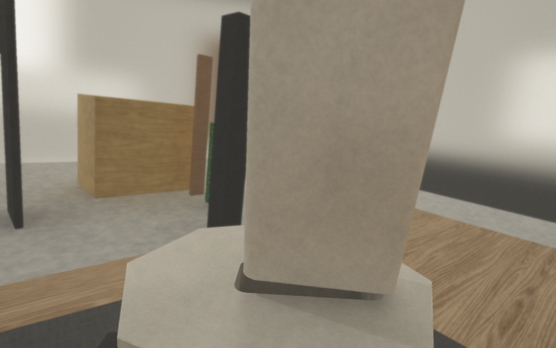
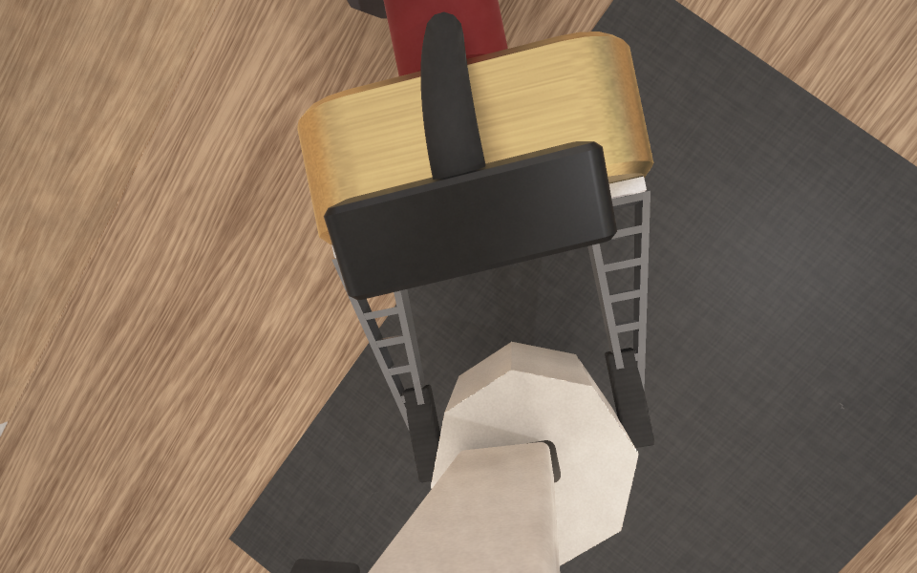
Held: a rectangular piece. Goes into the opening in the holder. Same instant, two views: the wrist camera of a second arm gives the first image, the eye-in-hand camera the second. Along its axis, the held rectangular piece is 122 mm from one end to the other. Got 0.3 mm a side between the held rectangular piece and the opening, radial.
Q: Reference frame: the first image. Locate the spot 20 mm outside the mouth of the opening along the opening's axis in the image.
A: (313,192)
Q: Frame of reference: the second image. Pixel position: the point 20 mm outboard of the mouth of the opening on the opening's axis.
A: (511,495)
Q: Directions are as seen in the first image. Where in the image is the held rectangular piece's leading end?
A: (317,268)
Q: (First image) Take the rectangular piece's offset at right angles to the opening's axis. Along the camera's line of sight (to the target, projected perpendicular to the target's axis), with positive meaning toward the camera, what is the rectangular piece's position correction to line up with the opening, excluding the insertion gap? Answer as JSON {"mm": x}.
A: {"mm": -1.7}
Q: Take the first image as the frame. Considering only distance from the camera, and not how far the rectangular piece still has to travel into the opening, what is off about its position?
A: It is too close to the camera
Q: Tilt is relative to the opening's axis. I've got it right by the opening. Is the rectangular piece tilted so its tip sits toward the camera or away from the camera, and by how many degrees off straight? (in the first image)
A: Tip away from the camera, 11°
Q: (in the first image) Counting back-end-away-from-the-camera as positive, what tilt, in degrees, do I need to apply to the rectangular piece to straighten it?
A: 11 degrees
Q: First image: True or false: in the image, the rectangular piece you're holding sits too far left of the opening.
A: False
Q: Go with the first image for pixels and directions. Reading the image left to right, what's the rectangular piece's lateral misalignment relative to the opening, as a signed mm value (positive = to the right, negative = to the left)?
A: +2.1 mm
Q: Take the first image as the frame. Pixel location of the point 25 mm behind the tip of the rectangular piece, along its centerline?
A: (331,160)
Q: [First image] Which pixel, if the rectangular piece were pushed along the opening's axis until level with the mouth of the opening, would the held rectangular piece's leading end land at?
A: (316,283)
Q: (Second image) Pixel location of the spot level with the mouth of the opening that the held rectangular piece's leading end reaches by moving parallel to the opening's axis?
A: (505,463)
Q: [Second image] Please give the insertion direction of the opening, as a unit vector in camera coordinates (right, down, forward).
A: [0.10, -0.09, 0.99]
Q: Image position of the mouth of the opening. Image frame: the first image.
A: (307,278)
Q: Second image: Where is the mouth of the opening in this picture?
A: (511,467)
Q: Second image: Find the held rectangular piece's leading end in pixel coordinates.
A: (505,467)
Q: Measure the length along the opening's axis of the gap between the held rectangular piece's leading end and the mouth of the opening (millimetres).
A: 3.5
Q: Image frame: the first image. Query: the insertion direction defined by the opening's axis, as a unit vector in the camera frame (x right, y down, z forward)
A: [-0.05, 0.98, 0.18]
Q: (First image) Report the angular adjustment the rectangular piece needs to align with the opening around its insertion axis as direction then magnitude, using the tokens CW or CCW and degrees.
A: CCW 3
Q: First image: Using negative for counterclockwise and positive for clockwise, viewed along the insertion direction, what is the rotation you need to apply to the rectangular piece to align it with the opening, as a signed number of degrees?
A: -3°
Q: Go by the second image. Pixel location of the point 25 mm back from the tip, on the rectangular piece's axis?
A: (498,487)
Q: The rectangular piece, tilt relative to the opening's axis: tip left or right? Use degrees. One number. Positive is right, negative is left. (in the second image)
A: 3
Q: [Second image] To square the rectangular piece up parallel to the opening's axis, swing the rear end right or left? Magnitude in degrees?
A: 3° right
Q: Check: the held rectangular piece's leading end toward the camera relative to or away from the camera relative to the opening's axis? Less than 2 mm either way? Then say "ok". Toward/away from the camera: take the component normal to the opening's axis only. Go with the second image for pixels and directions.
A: ok
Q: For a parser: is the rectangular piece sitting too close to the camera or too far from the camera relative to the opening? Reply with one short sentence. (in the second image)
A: It is too close to the camera.
